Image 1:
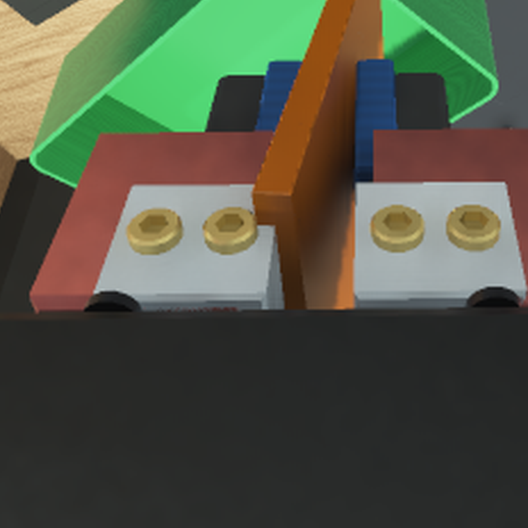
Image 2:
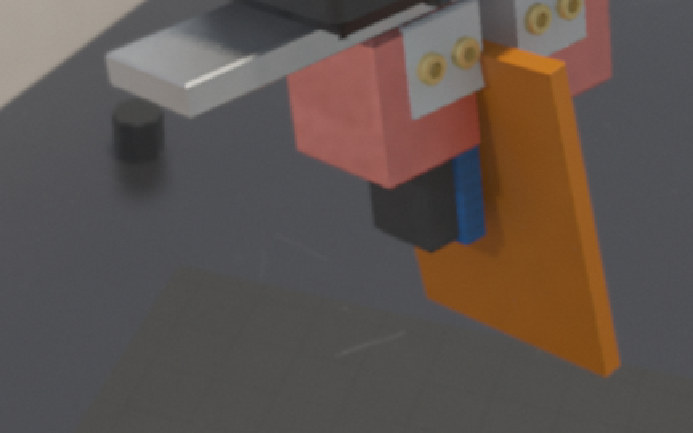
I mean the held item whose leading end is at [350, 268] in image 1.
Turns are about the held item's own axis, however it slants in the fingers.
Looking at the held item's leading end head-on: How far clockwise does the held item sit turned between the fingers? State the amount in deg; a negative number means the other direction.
-8
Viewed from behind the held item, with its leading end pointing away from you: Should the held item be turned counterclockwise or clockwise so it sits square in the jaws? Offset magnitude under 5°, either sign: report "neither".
Counterclockwise
